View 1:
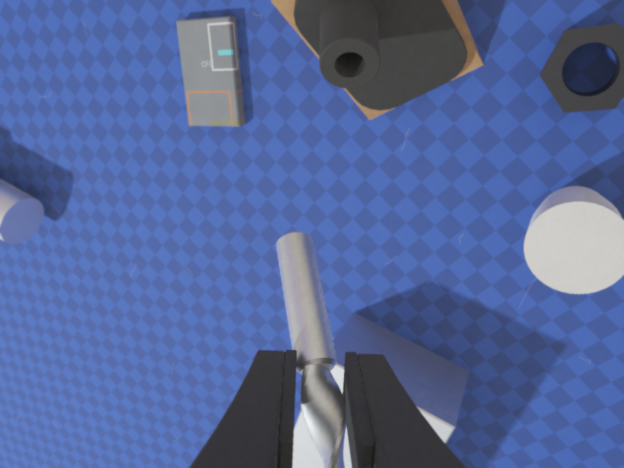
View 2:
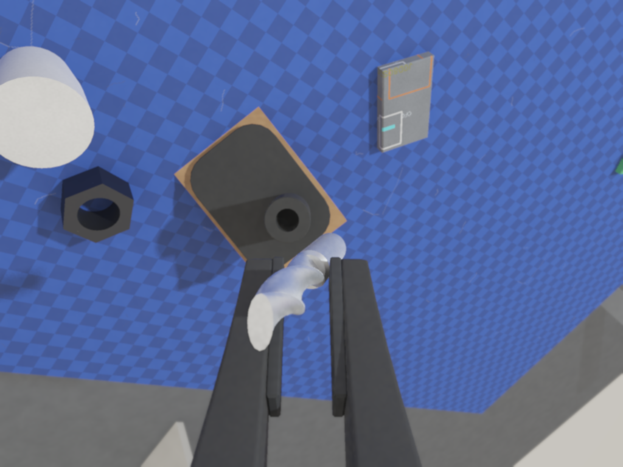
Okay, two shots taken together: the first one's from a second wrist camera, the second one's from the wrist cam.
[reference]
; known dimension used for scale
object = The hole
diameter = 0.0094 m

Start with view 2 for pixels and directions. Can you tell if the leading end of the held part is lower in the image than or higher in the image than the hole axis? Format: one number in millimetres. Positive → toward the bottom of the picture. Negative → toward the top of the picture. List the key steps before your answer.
Leading end at (330, 247), hole at (287, 220)
Gap along the axis ≈ 64.9 mm
Pushed straight in, it lands at (323, 220)
Its miss has a component of 0.7 px toward the bottom of the picture
Scale that way ≈ 2.51 px/mm
Offset = 0.7 / 2.51 = 0.3 mm
Answer: 0.3
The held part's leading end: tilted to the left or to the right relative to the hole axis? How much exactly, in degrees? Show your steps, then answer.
Leading end at (330, 247)
50 mm back along its center line: (290, 290)
If it were straight, that would be at (342, 293)
The difference has a component of 51.9 px to the left
At about 5.5 px/mm, that's 51.9 / 5.5 = 9.4 mm
Its back end leans asin(9.4 / 50) = 11° that way, so its leading end points to the right
Answer: Right, 11°
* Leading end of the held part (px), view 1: (293, 239)
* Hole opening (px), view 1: (349, 65)
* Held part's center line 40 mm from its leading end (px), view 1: (324, 411)
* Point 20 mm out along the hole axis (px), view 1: (351, 110)
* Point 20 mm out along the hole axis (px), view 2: (285, 226)
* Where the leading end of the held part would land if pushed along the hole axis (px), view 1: (302, 62)
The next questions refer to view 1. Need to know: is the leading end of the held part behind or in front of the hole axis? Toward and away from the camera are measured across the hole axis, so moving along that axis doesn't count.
In front
